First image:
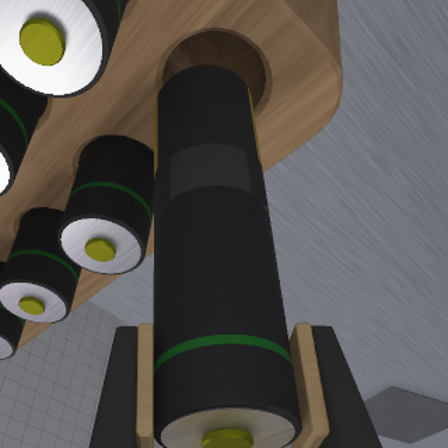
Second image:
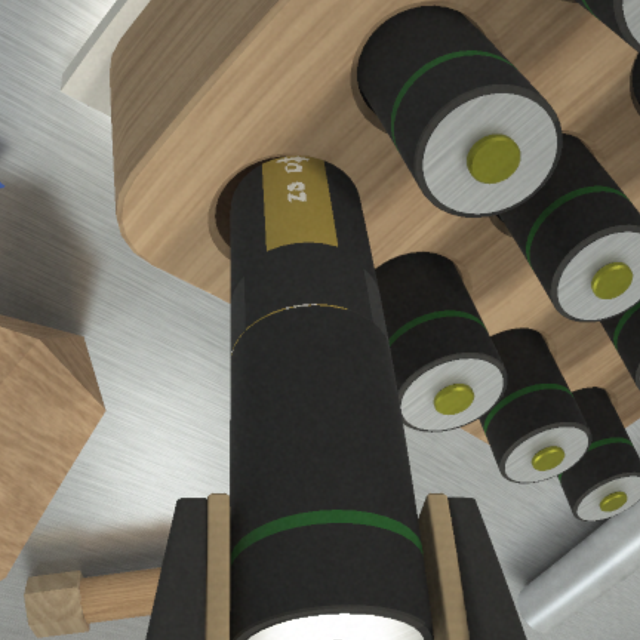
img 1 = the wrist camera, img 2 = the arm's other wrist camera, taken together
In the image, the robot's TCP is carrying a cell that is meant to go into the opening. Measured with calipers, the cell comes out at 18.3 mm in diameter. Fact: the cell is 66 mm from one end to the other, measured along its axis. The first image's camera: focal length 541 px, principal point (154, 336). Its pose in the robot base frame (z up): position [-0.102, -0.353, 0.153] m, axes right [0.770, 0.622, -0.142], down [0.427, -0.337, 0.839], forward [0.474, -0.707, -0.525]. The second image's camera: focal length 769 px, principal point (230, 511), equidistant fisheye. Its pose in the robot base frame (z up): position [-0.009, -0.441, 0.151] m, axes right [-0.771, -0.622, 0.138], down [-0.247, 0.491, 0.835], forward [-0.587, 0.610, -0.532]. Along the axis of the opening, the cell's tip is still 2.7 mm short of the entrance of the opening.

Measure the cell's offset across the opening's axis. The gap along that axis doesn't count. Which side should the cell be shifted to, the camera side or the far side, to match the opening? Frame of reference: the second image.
The far side, 3 mm.
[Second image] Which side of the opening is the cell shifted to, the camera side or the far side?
The camera side, 3 mm.
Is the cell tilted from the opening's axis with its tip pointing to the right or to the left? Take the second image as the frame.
Right
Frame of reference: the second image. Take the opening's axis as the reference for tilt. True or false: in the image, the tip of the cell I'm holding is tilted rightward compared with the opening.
True
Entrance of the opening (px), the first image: (212, 86)
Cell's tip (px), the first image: (202, 109)
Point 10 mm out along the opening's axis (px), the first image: (208, 120)
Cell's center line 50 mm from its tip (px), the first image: (219, 334)
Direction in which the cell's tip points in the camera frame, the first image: [0.00, -0.85, 0.53]
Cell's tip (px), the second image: (295, 208)
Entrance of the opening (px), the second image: (281, 215)
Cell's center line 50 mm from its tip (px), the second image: (322, 510)
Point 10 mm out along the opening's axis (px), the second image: (295, 257)
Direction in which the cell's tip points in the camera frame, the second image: [0.00, -0.85, 0.53]
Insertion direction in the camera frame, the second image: [-0.14, -0.84, 0.53]
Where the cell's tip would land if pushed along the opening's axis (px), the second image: (292, 198)
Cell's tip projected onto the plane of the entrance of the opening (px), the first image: (204, 100)
